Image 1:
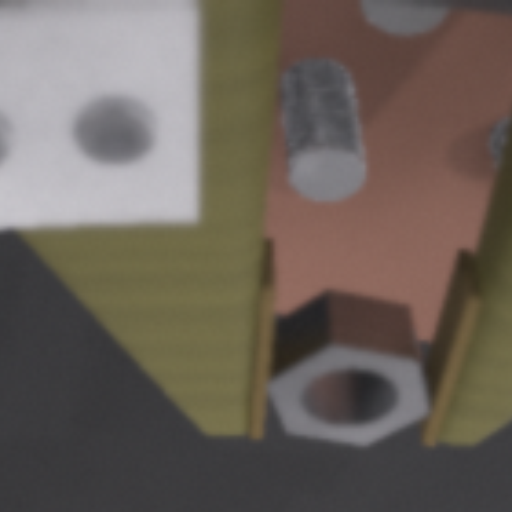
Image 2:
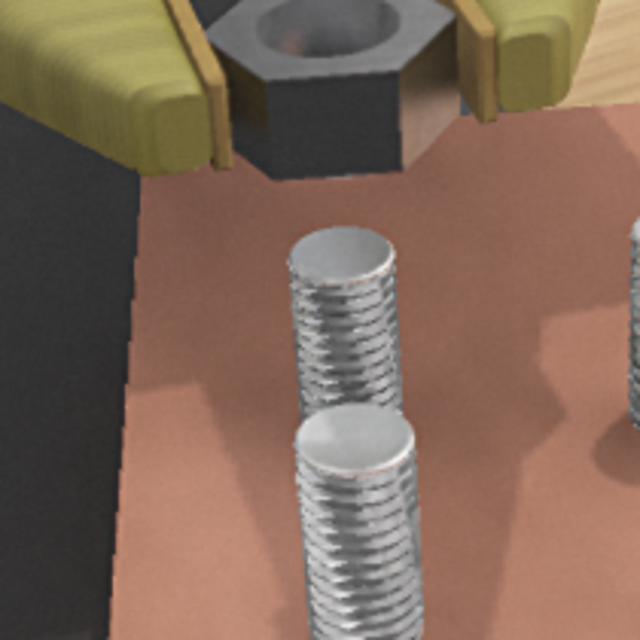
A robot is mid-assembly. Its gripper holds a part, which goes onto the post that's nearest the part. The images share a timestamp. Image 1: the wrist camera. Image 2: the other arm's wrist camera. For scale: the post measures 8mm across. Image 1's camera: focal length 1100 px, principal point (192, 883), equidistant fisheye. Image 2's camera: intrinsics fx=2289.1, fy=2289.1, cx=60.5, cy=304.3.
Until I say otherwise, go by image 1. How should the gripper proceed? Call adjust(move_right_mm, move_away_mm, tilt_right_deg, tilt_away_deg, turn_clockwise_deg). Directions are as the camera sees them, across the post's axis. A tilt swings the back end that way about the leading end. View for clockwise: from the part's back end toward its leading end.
adjust(0.0, 0.0, 0, 0, 0)
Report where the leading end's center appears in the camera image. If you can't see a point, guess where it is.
(344, 339)
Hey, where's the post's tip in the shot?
(327, 176)
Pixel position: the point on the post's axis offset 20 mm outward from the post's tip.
(342, 317)
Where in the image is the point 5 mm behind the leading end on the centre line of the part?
(348, 382)
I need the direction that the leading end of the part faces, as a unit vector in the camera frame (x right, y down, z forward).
[0.00, -0.98, 0.21]
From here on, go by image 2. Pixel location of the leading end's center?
(334, 127)
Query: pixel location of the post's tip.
(354, 435)
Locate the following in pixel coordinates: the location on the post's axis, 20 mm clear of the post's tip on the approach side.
(337, 167)
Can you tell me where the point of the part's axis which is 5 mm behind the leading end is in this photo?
(329, 52)
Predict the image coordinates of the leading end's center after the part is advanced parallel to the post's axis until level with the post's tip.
(354, 435)
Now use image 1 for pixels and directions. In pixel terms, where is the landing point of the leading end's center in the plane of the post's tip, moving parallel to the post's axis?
(327, 176)
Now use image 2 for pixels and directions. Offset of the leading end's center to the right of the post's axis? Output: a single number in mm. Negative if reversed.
0.0
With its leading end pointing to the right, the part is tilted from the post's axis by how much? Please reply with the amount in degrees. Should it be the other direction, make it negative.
0
